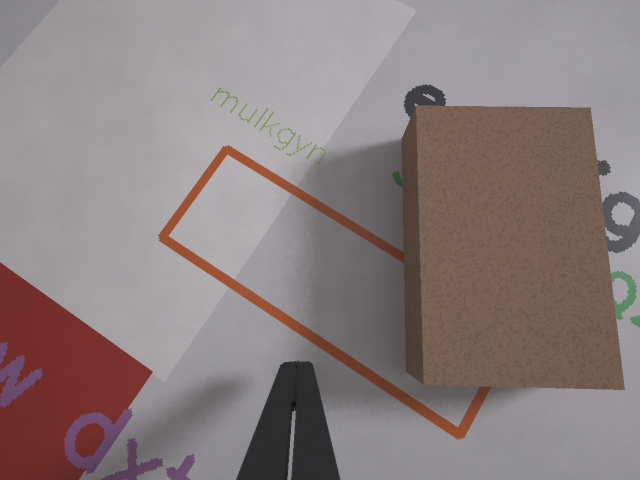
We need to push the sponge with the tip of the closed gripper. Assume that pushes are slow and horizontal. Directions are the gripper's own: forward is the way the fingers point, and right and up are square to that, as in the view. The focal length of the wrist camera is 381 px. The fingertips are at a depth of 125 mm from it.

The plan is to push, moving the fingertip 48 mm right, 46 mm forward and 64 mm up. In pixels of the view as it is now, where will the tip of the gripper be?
(423, 136)

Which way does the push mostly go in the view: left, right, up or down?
up

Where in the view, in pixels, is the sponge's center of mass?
(495, 244)

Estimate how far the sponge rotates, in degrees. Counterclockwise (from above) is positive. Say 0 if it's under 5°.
-13

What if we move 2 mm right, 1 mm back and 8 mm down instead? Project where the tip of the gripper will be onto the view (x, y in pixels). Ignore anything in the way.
(304, 385)
